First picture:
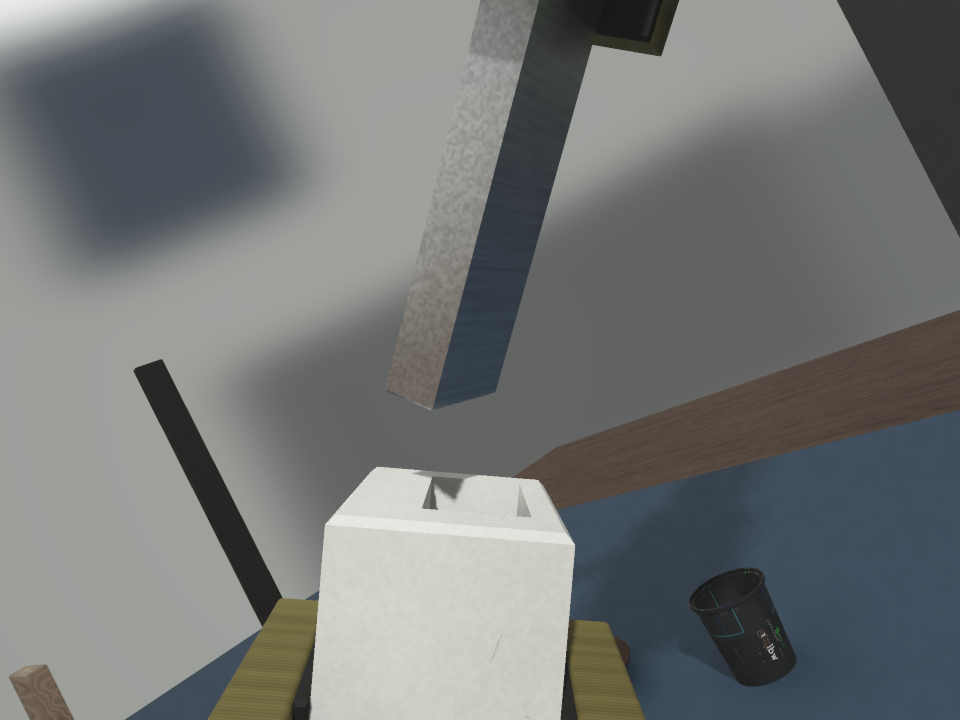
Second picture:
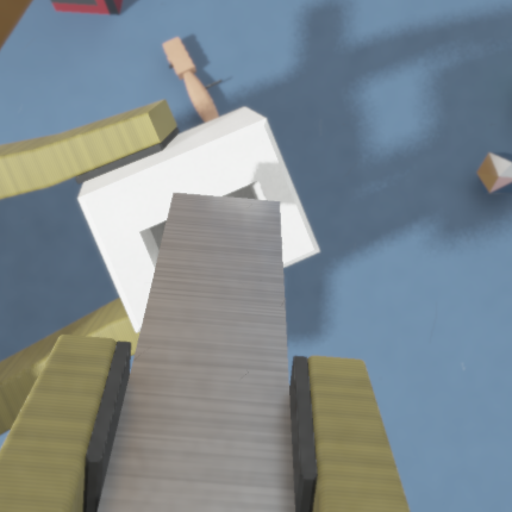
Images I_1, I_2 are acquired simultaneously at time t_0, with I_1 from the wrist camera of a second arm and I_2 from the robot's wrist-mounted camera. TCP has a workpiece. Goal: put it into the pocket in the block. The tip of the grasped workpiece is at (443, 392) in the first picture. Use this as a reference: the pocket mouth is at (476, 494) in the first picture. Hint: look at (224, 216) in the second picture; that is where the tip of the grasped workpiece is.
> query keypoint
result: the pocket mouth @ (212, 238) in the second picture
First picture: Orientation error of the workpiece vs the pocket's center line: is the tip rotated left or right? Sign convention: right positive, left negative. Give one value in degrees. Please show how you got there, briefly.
Tip at (443, 392)
50 mm back along its center line: (532, 53)
If it were straight, that would be at (470, 64)
The difference has a component of 59.6 px right
At about 6.93 px/mm, that's 59.6 / 6.93 = 8.6 mm
Its tail end leans asin(8.6 / 50) = 10° that way, so its tip points left
Final answer: -10

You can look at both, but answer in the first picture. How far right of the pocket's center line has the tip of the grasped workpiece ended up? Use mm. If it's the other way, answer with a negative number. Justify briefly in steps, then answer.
Tip at (443, 392), pocket at (476, 494)
Gap along the axis ≈ 14.3 mm
Pushed straight in, it lands at (435, 486)
Its miss has a component of 41.4 px left
Scale that way ≈ 6.68 px/mm
Offset = 41.4 / 6.68 = 6.2 mm
Final answer: -6.2

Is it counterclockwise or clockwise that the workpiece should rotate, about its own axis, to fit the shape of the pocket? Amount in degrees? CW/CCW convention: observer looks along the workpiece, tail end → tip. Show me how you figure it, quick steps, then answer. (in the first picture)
Across its tip, its midline runs from (421, 383) to (465, 402)
Matched to the pocket, that would run from (417, 386) to (469, 399)
So it's rolled about 27° clockwise
Final answer: Counterclockwise, 27°

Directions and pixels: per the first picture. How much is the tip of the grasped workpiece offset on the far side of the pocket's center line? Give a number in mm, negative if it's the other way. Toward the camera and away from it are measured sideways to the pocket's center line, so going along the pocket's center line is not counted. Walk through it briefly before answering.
The first picture: tip at (443, 392), pocket at (476, 494)
The second picture: tip at (224, 216), pocket at (212, 238)
Let g be the gap along the axis, d the offset away from the first picture's camera, and s the offset to the right in the first picture
s ≈ -6.2 mm
In the first picture it looks 14.7 mm out along the axis: 0.98 g + 0.18 d + 0.01 s = 14.7
In the second picture it looks 3.6 mm across the axis (right is positive): 1.0 d + 0.02 s = 3.6
Solving: g = 14.4 mm, d = 3.7 mm
Final answer: 3.7

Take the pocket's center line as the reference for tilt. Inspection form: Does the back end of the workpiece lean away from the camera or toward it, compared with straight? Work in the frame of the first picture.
The back end leans 13° toward the camera.

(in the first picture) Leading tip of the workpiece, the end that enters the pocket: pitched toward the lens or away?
Away

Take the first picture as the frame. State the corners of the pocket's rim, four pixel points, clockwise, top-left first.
(432, 476), (519, 483), (531, 517), (421, 508)

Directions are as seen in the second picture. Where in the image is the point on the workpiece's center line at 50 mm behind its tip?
(210, 376)

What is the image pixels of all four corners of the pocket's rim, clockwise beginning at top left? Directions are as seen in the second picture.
(138, 231), (258, 180), (284, 244), (166, 296)

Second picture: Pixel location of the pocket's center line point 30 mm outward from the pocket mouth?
(228, 275)

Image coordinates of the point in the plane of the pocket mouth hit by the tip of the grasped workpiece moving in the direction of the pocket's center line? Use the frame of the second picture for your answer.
(217, 202)

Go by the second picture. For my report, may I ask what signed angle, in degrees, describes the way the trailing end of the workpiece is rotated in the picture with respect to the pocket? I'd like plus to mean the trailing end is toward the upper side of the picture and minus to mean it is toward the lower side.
-14°

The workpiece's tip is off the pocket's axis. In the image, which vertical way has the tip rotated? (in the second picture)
Up
